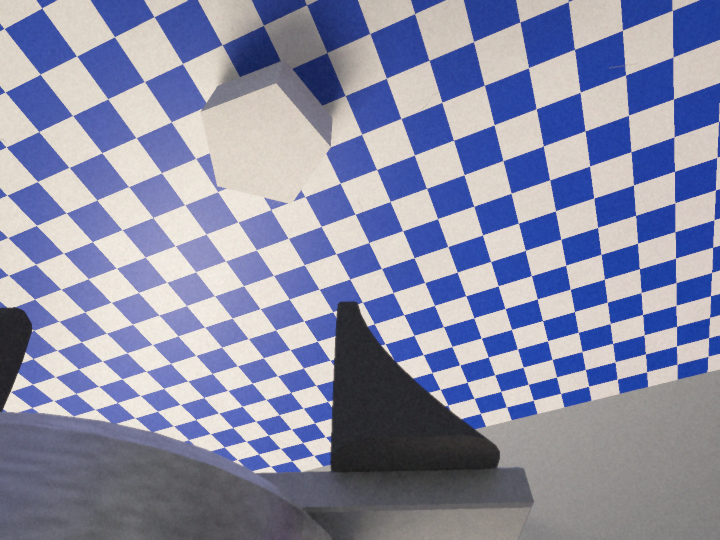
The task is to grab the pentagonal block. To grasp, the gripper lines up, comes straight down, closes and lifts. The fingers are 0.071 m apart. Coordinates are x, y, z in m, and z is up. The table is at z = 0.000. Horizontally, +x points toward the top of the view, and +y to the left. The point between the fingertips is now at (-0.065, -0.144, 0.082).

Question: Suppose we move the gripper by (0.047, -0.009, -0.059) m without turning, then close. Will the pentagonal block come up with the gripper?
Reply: No

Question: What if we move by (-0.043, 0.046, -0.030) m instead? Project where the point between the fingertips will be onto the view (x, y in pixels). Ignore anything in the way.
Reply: (96, 349)

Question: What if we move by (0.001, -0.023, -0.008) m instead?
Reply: (287, 287)

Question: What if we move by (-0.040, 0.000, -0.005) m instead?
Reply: (218, 405)

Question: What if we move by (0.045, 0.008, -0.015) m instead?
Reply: (112, 97)

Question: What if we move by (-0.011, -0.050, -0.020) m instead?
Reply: (393, 293)

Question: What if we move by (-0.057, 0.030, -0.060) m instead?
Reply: (179, 317)

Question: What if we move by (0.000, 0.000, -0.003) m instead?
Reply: (188, 305)
